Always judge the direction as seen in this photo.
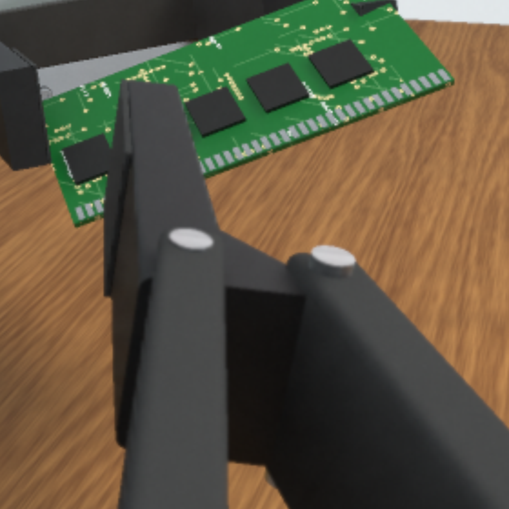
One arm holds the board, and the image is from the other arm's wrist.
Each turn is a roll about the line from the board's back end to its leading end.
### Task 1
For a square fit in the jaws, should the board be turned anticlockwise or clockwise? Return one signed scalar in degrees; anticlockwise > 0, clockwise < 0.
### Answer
-13
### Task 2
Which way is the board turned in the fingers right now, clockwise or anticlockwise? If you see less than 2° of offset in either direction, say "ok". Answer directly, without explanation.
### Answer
Anticlockwise
